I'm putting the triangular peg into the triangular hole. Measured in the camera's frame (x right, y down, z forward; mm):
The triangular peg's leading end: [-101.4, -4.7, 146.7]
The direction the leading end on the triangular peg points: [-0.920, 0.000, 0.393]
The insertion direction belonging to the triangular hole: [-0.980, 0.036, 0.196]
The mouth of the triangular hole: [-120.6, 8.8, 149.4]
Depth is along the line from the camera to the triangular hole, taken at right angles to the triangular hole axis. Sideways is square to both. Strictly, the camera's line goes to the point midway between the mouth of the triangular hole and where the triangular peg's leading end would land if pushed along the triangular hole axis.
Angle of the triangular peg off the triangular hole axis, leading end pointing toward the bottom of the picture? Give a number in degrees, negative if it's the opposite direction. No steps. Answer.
-2

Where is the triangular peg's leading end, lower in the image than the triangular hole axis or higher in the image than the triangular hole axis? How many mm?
Higher, 12.8 mm

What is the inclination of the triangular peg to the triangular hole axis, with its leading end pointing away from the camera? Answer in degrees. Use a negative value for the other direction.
12

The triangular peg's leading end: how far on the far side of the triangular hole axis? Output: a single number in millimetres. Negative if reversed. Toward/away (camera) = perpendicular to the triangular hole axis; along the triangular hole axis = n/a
1.4
